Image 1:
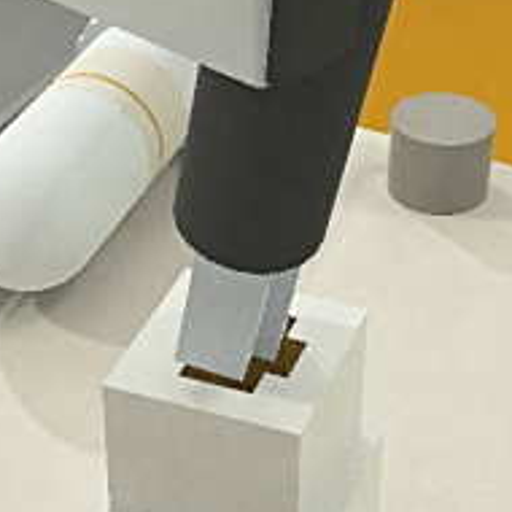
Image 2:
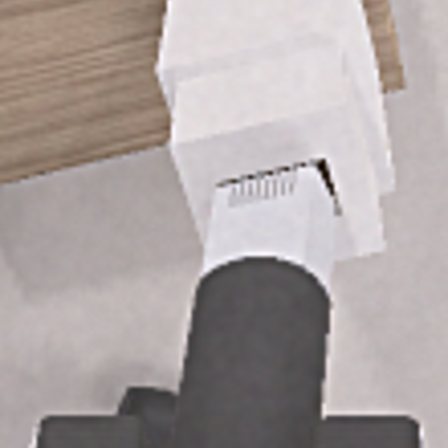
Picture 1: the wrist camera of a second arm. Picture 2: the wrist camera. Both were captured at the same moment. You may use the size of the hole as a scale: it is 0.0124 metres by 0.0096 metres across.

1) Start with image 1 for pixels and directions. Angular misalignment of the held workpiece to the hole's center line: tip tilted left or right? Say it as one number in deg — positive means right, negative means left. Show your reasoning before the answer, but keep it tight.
Tip at (224, 326)
20 mm back along its center line: (259, 178)
If it were straight, that would be at (223, 143)
The difference has a component of 35.5 px right
At about 11.66 px/mm, that's 35.5 / 11.66 = 3.0 mm
Its tail end leans asin(3.0 / 20) = 9° that way, so its tip points left
So: -9
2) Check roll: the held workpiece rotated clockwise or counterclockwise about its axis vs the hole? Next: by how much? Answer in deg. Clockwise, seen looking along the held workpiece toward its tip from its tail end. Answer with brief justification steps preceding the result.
Across its tip, its midline runs from (179, 313) to (269, 340)
Matched to the hole, that would run from (181, 308) to (267, 344)
So it's rolled about 8° counterclockwise
So: counterclockwise, 8°
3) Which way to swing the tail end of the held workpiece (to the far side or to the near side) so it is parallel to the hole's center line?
far side
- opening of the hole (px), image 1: (239, 345)
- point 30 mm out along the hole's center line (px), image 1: (240, 62)
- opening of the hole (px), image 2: (279, 199)
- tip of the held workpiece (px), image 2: (276, 195)
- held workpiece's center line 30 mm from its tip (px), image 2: (248, 415)
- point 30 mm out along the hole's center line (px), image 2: (280, 360)
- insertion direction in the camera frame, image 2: [0.02, -0.51, 0.86]
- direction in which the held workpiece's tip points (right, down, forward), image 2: [0.10, -0.71, 0.70]
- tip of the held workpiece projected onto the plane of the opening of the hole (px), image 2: (276, 187)
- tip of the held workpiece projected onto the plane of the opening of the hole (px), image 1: (224, 341)
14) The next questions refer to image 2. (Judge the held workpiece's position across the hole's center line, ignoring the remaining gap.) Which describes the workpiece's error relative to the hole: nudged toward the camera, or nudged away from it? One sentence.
It's nudged toward the camera.
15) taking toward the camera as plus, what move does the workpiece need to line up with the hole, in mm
-1.5 mm
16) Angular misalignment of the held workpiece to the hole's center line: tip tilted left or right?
right
